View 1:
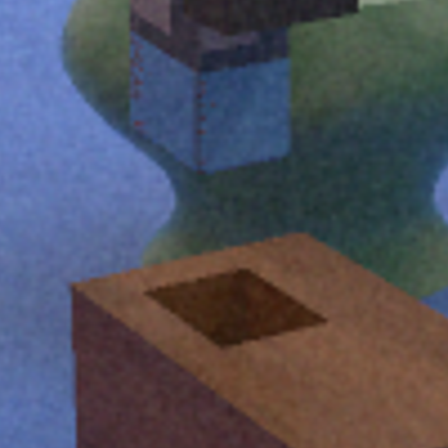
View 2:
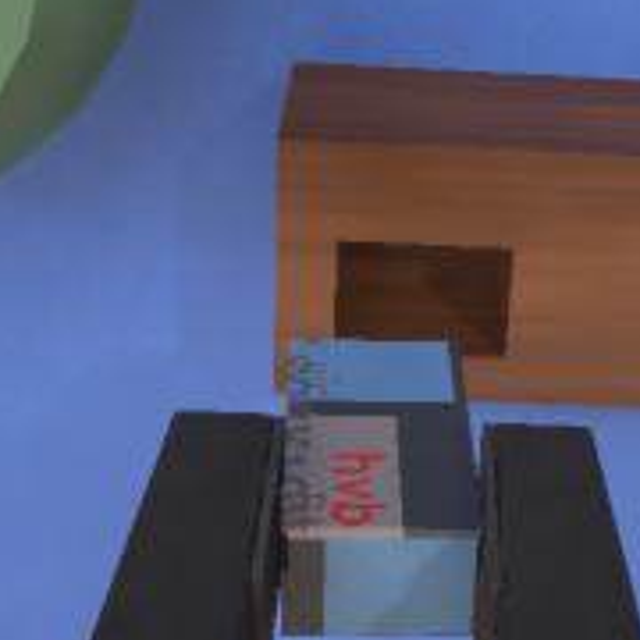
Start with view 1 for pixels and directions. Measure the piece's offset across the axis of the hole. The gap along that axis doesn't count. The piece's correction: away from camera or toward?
Toward the camera.
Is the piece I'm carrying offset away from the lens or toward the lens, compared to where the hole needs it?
It's offset away from the lens.
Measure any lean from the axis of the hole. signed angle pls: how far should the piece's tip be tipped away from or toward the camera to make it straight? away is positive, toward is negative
-3°
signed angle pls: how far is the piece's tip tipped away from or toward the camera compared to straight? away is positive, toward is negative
+3°
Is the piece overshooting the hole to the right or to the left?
left
